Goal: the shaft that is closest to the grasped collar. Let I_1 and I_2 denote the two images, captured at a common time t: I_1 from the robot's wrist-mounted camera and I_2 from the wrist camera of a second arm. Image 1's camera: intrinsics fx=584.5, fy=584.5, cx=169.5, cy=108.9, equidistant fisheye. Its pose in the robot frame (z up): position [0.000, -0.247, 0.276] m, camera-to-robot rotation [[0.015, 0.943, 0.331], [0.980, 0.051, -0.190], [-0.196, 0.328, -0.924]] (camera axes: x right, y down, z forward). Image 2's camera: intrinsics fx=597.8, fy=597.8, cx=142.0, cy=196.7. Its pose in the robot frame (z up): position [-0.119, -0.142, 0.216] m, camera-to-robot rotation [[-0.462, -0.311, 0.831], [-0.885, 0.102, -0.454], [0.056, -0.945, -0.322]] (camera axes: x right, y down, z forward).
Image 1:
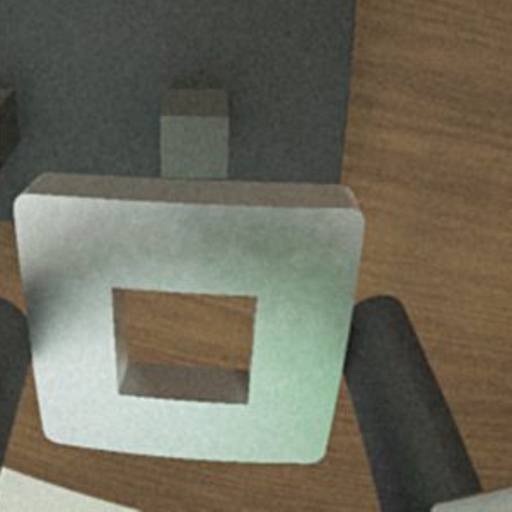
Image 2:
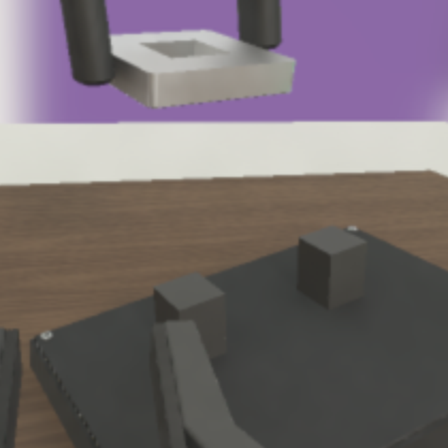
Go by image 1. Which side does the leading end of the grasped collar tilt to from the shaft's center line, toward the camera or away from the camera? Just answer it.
away
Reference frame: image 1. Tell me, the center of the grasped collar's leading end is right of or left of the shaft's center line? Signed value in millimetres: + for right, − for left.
-0.1
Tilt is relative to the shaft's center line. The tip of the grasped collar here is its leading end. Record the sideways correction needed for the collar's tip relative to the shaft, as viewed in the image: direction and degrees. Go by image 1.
Left, 4.8°
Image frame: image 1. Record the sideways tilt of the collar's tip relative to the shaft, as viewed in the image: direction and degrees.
Right, 4.8°
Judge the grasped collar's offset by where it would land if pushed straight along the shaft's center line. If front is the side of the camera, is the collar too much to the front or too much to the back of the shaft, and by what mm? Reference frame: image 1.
Too much to the front, 3.8 mm.
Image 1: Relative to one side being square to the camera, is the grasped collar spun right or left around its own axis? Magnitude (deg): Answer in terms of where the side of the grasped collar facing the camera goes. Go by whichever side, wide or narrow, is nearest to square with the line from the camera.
left, 7.7°
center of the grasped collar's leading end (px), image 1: [189, 316]
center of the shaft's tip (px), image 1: [194, 148]
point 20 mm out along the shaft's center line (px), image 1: [193, 173]
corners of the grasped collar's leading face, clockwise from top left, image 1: [34, 171], [354, 184], [318, 426], [60, 407]
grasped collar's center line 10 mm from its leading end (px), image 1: [183, 346]
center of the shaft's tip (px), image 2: [188, 290]
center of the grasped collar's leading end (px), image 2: [181, 78]
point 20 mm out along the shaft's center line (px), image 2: [186, 250]
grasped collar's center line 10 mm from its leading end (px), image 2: [183, 52]
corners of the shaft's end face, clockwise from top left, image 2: [152, 286], [196, 271], [225, 293], [179, 310]
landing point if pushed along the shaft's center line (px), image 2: [193, 293]
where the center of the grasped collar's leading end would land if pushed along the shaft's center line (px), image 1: [194, 137]
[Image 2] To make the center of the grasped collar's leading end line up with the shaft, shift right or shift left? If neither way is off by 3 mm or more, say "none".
none
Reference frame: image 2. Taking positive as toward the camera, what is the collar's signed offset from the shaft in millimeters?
+3.3 mm
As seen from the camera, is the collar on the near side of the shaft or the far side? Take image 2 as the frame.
near
